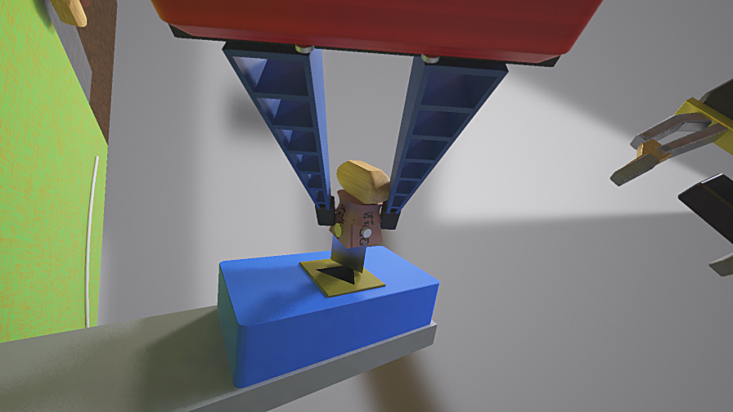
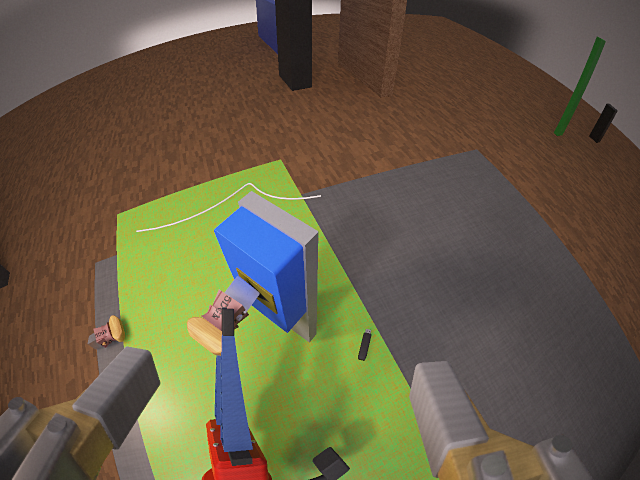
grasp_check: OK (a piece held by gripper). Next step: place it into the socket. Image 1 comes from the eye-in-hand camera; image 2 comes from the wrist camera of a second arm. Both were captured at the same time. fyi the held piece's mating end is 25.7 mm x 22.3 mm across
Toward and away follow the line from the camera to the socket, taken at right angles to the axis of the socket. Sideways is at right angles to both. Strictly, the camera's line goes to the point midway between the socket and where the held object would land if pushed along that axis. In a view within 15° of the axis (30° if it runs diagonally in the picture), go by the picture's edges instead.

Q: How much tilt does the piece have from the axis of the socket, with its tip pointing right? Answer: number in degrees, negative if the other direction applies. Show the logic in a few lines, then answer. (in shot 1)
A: Tip at (351, 262)
50 mm back along its center line: (360, 194)
If it were straight, that would be at (362, 191)
The difference has a component of 1.2 px left
At about 1.55 px/mm, that's 1.2 / 1.55 = 0.8 mm
Its tail end leans asin(0.8 / 50) = 1° that way, so its tip points right
Answer: 1

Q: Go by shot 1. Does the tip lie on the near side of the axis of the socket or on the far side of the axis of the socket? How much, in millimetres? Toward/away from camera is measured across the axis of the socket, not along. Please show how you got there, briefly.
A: Shot 1: tip at (351, 262), socket at (341, 272)
Shot 2: tip at (247, 285), socket at (256, 292)
Let g be the gap along the axis, d the offset away from shot 1's camera, and s the offset to the right in shot 1
s ≈ 6.1 mm
In shot 1 it looks 7.7 mm out along the axis: 0.9 g + 0.44 d - 0.01 s = 7.7
In shot 2 it looks -10.7 mm across the axis (right is positive): -0.99 d + 0.14 s = -10.7
Solving: g = 2.9 mm, d = 11.7 mm
Answer: 11.7 mm to the far side

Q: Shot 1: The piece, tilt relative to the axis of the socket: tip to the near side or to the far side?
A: far side
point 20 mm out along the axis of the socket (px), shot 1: (345, 243)
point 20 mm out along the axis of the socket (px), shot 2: (242, 307)
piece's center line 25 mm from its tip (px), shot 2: (231, 306)
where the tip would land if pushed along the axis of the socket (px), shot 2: (249, 282)
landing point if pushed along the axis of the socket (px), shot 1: (351, 266)
